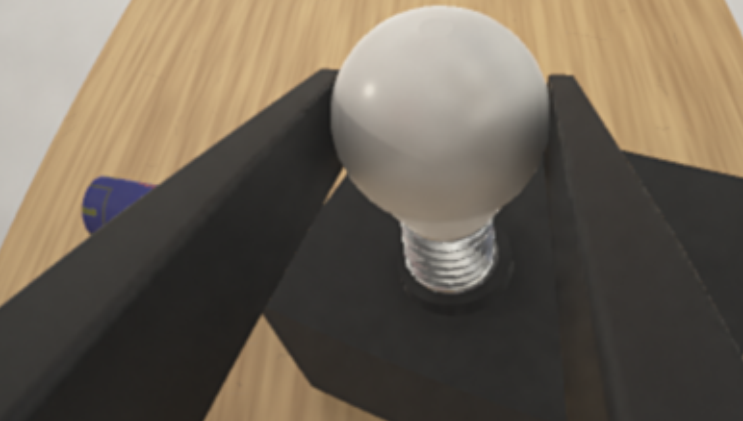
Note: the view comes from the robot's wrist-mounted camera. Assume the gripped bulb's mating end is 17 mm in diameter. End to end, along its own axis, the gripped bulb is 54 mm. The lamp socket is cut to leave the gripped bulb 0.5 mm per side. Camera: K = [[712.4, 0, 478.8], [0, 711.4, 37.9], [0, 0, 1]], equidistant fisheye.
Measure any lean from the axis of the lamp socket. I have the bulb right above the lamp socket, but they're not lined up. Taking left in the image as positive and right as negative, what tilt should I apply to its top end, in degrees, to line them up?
5°
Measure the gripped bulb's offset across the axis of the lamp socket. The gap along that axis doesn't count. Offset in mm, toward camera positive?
5 mm
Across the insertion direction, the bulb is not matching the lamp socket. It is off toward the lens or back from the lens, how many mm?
Toward the lens, 5 mm.
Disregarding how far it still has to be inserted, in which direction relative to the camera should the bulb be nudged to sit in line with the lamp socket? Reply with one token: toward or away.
away
